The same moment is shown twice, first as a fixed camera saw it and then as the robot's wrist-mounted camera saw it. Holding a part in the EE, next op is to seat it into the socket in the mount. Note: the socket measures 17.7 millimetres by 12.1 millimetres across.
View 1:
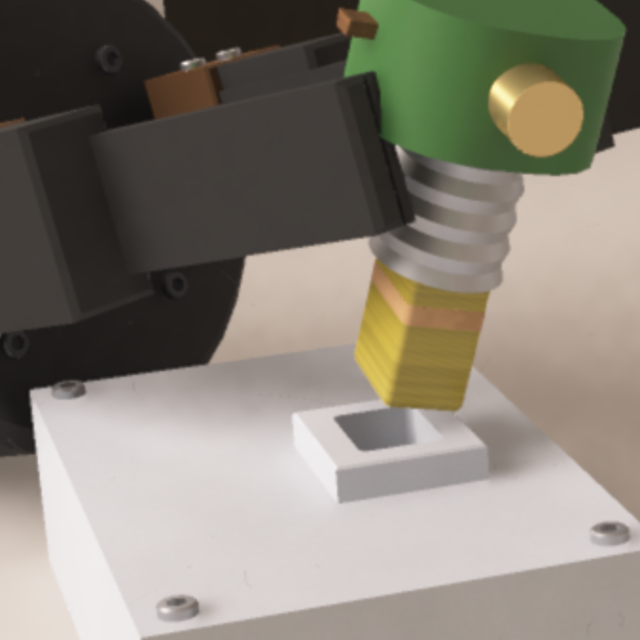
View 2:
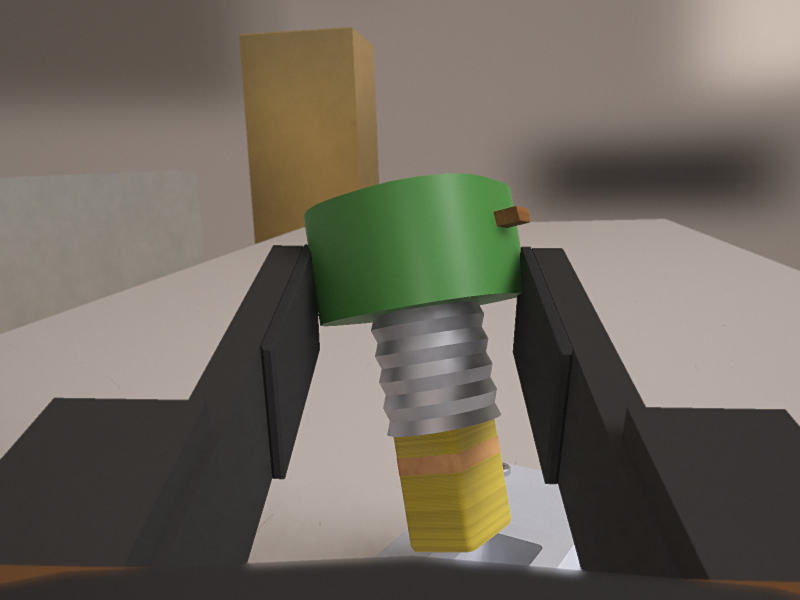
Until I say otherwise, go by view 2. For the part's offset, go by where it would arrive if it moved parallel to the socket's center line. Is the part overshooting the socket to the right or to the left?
left
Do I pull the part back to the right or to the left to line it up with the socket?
right
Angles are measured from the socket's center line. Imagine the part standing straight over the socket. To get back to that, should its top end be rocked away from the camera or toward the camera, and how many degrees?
Toward the camera, 14.6 degrees.
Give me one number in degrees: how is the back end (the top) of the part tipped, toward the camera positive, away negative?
-14.6°
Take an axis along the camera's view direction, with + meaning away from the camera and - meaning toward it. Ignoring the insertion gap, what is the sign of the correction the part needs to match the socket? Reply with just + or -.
+
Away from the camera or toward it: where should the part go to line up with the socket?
Away from it
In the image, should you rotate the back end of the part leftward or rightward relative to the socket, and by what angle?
Rightward, 8.6°
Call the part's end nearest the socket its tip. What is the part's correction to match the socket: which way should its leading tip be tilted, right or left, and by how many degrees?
Left, 8.6 degrees
